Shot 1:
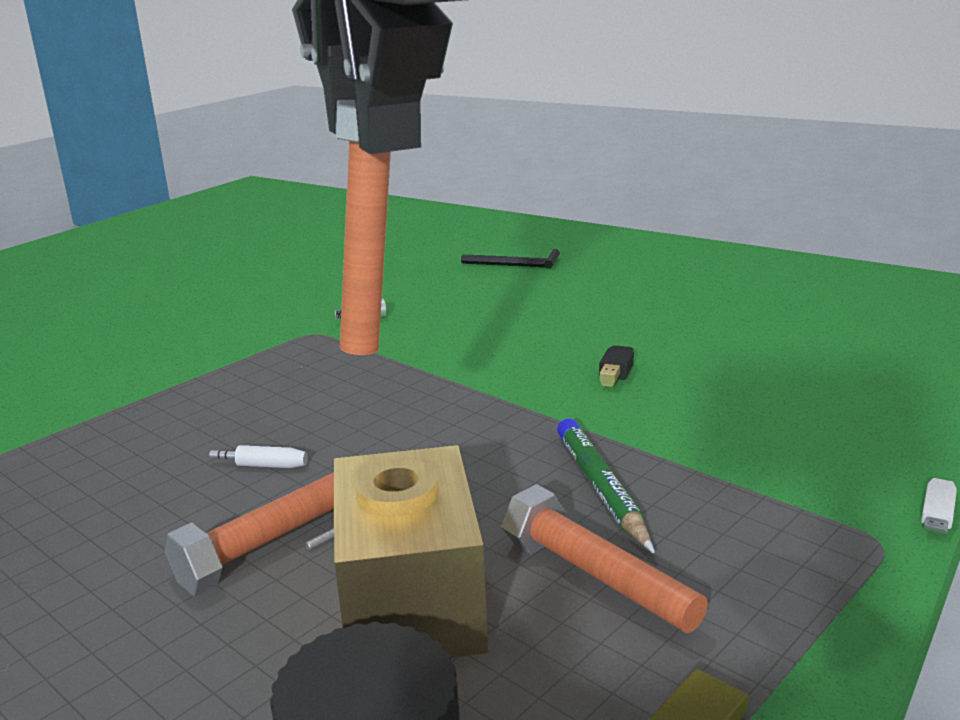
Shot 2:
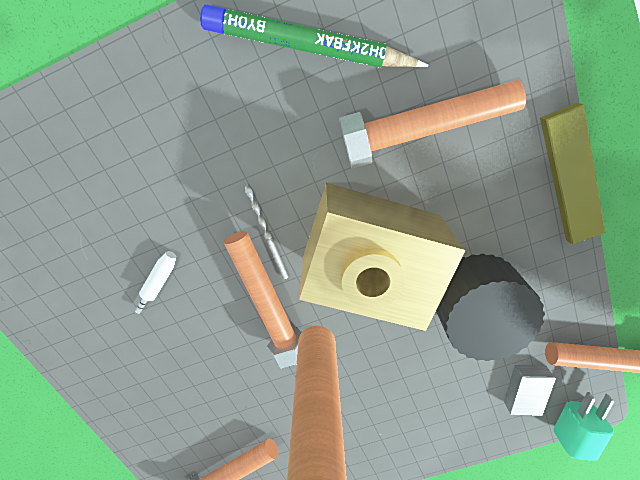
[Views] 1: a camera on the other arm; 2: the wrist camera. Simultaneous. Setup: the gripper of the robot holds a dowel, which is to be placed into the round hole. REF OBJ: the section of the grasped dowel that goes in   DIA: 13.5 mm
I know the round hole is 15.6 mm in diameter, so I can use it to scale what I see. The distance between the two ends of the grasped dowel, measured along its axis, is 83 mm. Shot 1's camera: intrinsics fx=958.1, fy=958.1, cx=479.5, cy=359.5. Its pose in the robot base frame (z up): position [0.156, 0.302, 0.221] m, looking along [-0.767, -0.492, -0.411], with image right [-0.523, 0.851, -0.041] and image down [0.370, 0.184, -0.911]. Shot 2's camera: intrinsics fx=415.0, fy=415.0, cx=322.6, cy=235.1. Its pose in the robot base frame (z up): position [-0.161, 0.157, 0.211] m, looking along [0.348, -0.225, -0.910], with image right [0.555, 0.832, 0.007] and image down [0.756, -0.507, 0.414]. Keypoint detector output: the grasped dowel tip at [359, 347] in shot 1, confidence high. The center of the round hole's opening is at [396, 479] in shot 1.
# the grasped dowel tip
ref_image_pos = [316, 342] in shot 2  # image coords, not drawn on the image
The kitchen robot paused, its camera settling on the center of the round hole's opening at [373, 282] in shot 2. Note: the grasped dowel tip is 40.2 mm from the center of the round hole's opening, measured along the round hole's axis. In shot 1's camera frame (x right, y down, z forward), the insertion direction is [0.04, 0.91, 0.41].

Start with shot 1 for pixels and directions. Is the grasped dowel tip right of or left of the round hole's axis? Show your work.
Tip at [359, 347], round hole at [396, 479]
Gap along the axis ≈ 40.2 mm
Pushed straight in, it lands at [369, 448]
Its miss has a component of 23.6 px left
Scale that way ≈ 2.83 px/mm
Offset = 23.6 / 2.83 = 8.3 mm
Final answer: Left

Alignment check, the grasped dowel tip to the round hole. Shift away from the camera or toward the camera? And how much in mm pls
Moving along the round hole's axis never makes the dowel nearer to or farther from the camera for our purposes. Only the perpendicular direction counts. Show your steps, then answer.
Shot 1: tip at [359, 347], round hole at [396, 479]
Shot 2: tip at [316, 342], round hole at [373, 282]
Let g be the gap along the axis, d the offset away from shot 1's camera, and s the offset to the right in shot 1
s ≈ -8.3 mm
In shot 1 it looks 46.7 mm out along the axis: 0.86 g + 0.52 d + 0.01 s = 46.7
In shot 2 it looks -24.8 mm across the axis (right is positive): -0.86 d + 0.51 s = -24.8
Solving: g = 39.9 mm, d = 23.9 mm
Final answer: Toward, 23.9 mm

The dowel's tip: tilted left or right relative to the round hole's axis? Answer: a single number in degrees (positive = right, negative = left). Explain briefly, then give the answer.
Tip at [359, 347]
50 mm back along its center line: [366, 206]
If it were straight, that would be at [345, 207]
The difference has a component of 21.8 px right
At about 3.06 px/mm, that's 21.8 / 3.06 = 7.1 mm
Its rear end leans asin(7.1 / 50) = 8° that way, so its tip points left
Final answer: -8

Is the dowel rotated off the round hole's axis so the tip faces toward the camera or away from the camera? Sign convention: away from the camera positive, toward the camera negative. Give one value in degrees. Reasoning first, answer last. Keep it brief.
If it were straight, the dowel would be seen about 67° from end-on
It's seen about 69° from end-on
Its rear end leans 69 - 67 = 2° away from the camera, so its tip points toward the camera
Final answer: -2
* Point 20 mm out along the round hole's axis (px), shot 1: [391, 428]
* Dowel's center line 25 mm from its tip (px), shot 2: [316, 384]
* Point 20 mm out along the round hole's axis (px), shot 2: [378, 307]
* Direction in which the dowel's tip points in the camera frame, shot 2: [-0.01, -0.28, 0.96]
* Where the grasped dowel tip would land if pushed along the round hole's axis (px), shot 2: [317, 284]

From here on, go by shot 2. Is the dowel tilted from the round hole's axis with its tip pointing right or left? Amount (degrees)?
Left, 1°
